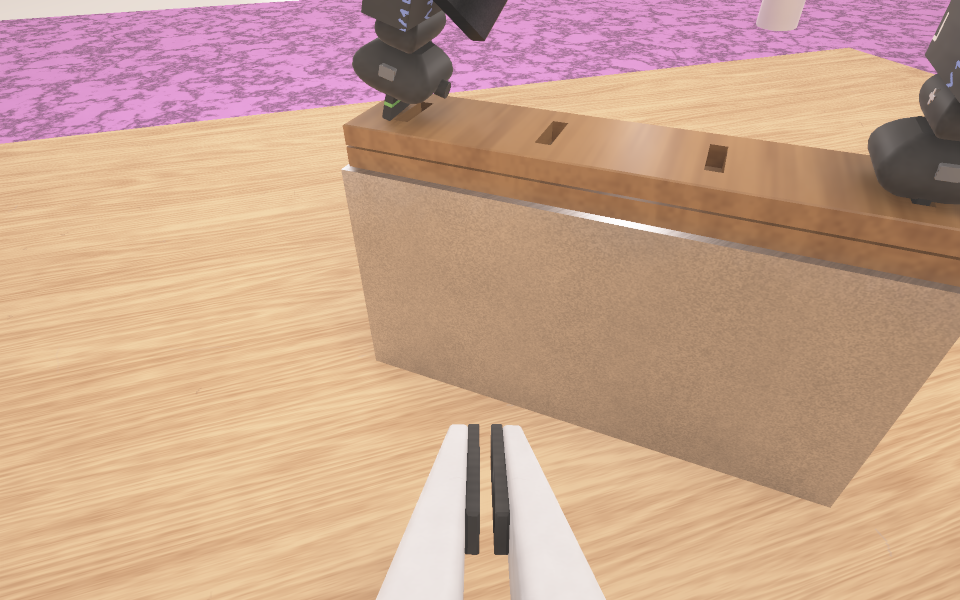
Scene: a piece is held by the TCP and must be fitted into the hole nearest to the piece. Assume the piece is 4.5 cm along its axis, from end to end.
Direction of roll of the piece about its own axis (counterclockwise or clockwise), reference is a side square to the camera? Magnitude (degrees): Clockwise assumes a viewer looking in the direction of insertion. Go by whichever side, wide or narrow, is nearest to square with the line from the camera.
Clockwise, 21°

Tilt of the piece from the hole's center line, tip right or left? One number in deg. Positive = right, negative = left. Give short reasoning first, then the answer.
Tip at [396, 111]
30 mm back along its center line: [414, 9]
If it were straight, that would be at [385, 1]
The difference has a component of 28.2 px right
At about 3.7 px/mm, that's 28.2 / 3.7 = 7.6 mm
Its back end leans asin(7.6 / 30) = 15° that way, so its tip points left
Final answer: -15

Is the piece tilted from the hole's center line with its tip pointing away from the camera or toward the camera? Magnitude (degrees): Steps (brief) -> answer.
If it were straight, the piece would be seen about 70° from end-on
It's seen about 62° from end-on
Its back end leans 70 - 62 = 8° toward the camera, so its tip points away from the camera
Final answer: Away, 8°

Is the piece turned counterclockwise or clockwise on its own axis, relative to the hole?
Counterclockwise

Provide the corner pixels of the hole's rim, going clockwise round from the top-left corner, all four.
[393, 119], [420, 101], [433, 103], [407, 122]

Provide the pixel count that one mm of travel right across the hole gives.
3.2

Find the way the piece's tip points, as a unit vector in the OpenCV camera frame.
[-0.27, 0.67, 0.69]

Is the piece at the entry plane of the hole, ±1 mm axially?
Yes

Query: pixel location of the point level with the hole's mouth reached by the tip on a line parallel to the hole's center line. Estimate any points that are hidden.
[396, 112]
